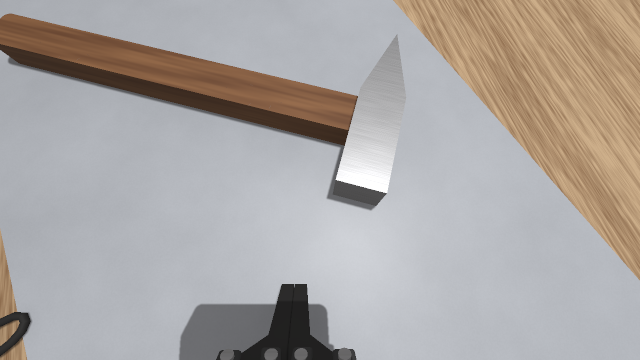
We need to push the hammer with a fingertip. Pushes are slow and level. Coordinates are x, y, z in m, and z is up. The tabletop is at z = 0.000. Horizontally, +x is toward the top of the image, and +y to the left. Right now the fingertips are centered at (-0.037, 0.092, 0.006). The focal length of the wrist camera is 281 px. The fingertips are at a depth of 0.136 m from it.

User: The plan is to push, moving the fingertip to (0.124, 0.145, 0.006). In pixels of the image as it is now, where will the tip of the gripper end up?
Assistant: (222, 36)

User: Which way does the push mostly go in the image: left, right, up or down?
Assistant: up

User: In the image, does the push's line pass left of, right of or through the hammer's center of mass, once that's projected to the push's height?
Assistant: Left of it

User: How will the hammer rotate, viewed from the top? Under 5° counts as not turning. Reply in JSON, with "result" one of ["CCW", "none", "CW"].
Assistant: {"result": "CW"}

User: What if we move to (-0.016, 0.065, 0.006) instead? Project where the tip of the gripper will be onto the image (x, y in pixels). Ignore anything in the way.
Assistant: (349, 252)

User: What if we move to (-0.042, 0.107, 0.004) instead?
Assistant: (264, 307)
